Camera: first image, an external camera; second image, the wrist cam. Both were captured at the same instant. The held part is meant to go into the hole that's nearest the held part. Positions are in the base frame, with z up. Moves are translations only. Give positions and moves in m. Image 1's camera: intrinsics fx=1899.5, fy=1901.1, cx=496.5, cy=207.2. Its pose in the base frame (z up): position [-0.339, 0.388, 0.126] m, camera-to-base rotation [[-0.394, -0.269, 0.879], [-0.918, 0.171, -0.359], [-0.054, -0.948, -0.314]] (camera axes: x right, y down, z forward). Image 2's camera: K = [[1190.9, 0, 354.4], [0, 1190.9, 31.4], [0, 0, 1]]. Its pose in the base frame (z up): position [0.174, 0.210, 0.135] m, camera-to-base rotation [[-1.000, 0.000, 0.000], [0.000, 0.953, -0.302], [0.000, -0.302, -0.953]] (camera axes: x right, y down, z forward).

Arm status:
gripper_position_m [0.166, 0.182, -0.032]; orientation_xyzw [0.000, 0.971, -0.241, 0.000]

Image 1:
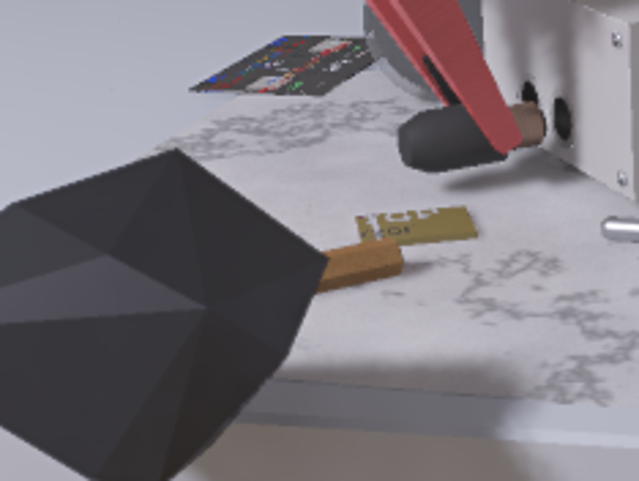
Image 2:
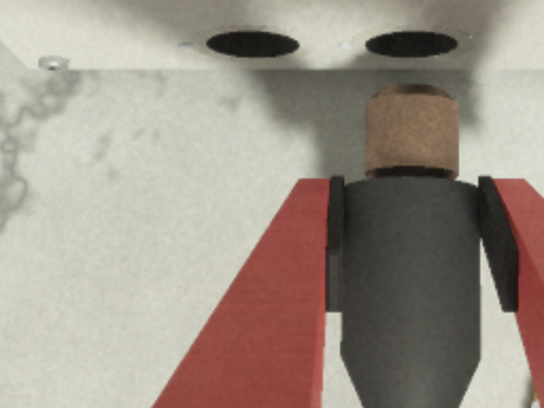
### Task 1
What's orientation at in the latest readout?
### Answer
[0.000, 0.971, -0.241, 0.000]
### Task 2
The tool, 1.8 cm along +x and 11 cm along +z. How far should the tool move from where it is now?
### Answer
[0.018, 0.000, 0.110]
